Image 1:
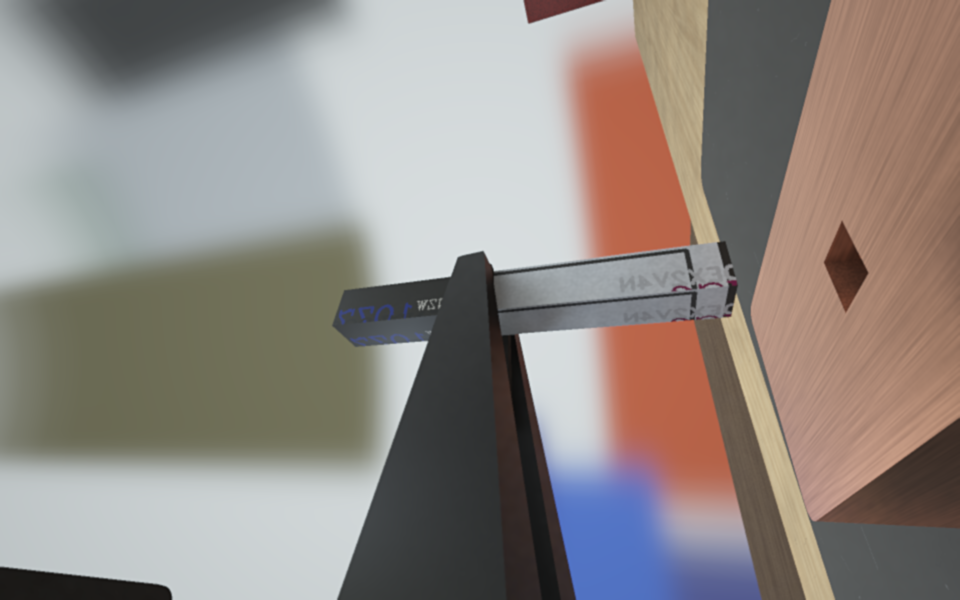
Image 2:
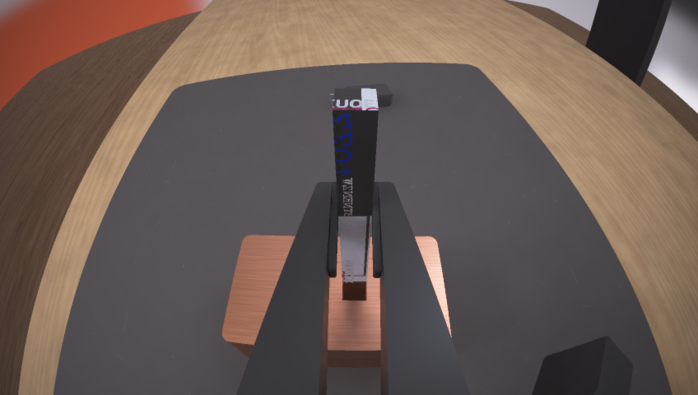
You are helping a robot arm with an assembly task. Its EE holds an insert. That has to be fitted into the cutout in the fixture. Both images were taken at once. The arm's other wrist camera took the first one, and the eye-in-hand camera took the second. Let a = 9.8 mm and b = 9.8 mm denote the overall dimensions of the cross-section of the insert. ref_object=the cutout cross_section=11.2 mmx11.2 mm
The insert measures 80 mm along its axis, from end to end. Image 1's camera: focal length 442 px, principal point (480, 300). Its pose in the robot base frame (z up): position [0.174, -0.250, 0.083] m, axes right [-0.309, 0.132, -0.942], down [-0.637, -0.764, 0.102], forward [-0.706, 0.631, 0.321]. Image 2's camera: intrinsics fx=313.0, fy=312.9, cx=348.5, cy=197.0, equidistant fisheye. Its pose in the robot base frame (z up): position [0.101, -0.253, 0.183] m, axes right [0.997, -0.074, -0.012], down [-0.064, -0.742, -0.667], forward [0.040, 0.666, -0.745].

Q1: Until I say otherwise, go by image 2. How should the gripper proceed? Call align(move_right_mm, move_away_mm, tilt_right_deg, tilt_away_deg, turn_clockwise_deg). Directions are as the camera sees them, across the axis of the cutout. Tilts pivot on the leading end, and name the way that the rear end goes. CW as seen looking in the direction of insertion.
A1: align(0.0, 0.0, 0, 0, 0)
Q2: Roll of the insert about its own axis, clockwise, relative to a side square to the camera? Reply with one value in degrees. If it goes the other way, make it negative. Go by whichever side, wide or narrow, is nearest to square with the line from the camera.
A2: -0.1
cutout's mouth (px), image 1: (843, 267)
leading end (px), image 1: (728, 279)
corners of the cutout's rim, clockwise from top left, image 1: (842, 219), (868, 273), (845, 313), (823, 262)
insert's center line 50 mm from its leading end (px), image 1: (469, 306)
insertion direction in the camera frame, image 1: [0.94, -0.10, -0.32]
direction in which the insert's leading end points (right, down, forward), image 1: [0.94, -0.10, -0.32]
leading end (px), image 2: (354, 272)
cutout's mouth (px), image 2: (354, 289)
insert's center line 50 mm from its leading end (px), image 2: (355, 190)
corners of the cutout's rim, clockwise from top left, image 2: (342, 278), (366, 279), (366, 300), (342, 300)
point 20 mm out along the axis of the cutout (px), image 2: (354, 269)
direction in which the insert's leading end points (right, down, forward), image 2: [0.01, 0.67, 0.75]
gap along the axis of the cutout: 1.73 cm
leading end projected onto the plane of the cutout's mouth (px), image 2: (354, 289)
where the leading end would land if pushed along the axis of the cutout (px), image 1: (843, 267)
